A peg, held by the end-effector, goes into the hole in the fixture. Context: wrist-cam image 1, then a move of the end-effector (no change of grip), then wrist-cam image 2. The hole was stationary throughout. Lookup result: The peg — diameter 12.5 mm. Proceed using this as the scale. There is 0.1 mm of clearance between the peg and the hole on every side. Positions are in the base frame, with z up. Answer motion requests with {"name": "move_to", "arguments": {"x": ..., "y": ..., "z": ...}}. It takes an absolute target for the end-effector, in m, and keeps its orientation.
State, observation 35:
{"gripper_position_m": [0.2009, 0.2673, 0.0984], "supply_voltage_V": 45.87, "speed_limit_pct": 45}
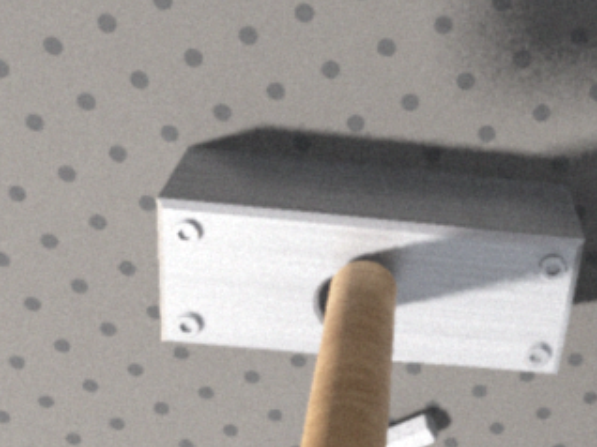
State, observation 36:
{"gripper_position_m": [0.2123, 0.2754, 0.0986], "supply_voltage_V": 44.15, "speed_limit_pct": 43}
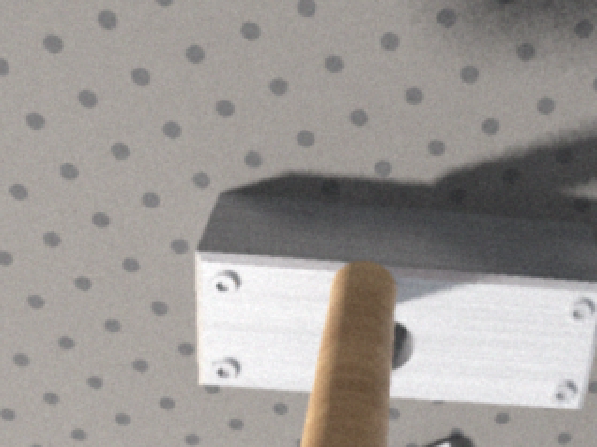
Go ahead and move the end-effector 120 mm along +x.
{"name": "move_to", "arguments": {"x": 0.3323, "y": 0.2754, "z": 0.0986}}
